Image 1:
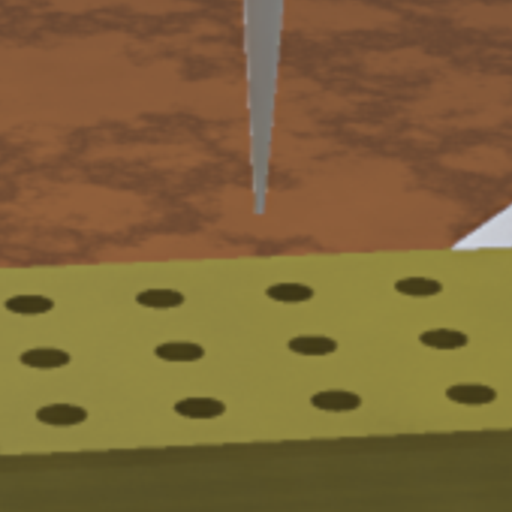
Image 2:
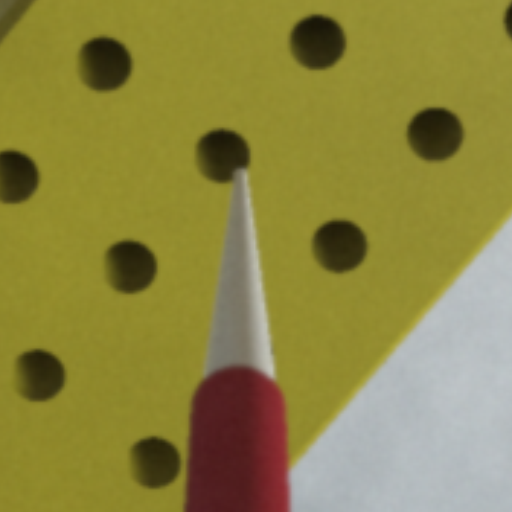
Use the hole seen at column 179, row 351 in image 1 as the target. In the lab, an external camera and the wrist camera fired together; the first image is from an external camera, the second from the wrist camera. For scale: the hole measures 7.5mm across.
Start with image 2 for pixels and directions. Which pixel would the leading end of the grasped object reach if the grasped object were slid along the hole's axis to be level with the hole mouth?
[241, 85]
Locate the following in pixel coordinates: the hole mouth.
[317, 42]
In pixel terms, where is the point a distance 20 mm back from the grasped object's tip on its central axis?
[239, 278]
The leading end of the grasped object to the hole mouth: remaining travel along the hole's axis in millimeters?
23.0 mm
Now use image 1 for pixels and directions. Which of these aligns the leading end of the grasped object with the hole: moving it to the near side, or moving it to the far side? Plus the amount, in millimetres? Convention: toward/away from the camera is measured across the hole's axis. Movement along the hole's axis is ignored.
2.3 mm to the far side
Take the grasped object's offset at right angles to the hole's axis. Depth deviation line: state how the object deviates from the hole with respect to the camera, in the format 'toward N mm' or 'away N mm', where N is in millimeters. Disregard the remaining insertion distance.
toward 2.3 mm
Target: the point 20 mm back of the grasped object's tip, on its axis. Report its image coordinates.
[261, 81]
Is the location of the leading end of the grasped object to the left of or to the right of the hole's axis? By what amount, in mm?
11.2 mm right
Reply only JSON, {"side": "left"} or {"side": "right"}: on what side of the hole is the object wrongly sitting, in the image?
{"side": "right"}
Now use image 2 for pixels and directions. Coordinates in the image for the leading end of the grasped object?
[240, 173]
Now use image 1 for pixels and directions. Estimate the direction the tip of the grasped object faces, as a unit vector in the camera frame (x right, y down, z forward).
[-0.04, 0.89, 0.44]
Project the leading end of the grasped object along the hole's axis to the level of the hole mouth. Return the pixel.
[256, 359]
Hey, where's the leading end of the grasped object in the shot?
[259, 212]
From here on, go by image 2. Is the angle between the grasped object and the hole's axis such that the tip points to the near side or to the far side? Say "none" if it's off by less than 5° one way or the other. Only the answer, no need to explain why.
none
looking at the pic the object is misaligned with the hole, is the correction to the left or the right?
to the right
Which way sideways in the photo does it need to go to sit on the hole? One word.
right
